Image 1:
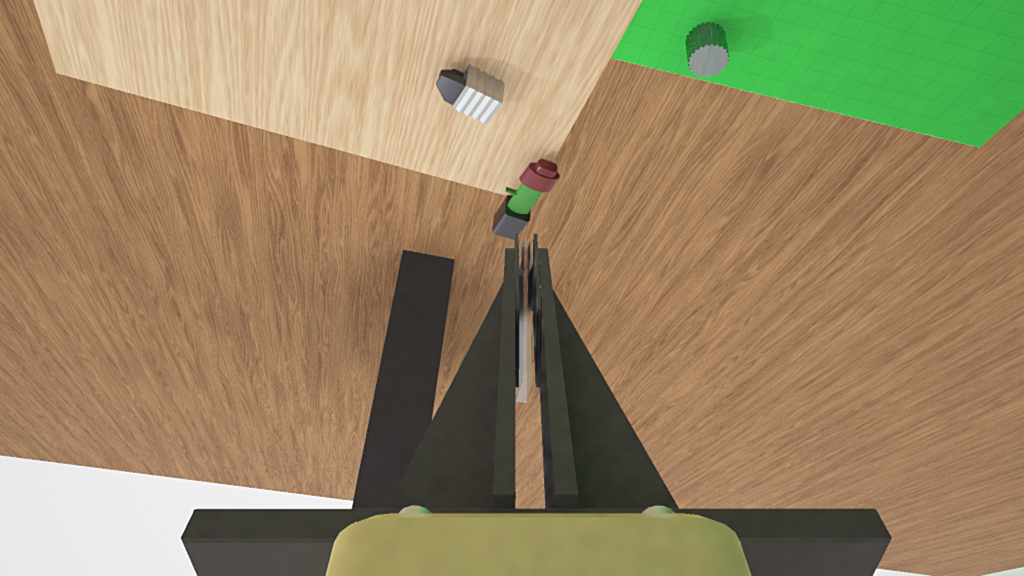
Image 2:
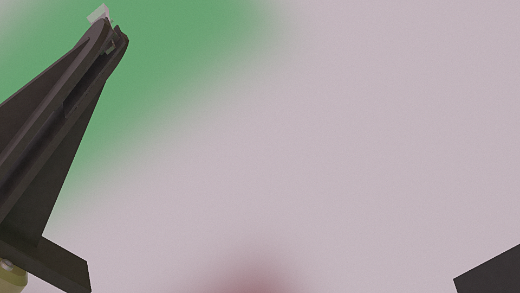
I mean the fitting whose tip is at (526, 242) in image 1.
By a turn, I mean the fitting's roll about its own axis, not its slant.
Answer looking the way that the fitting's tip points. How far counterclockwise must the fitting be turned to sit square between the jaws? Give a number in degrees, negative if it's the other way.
-12
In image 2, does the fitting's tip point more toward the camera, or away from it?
toward
